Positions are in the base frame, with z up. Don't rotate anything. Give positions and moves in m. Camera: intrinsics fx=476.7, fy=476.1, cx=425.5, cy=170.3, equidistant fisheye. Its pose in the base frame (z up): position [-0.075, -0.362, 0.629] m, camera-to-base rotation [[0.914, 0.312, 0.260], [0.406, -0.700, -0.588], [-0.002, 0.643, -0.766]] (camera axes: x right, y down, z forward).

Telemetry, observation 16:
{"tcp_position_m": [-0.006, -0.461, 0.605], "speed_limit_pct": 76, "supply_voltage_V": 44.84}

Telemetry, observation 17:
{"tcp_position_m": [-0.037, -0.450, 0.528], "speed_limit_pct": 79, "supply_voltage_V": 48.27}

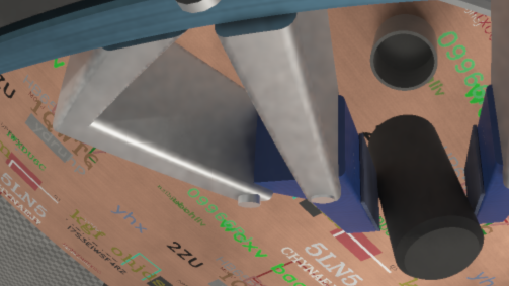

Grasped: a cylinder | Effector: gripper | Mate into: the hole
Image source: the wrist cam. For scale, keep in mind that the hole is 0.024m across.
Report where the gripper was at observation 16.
[-0.006, -0.461, 0.605]

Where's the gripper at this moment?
[-0.037, -0.450, 0.528]

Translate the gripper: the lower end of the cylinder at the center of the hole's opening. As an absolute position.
[-0.041, -0.442, 0.487]
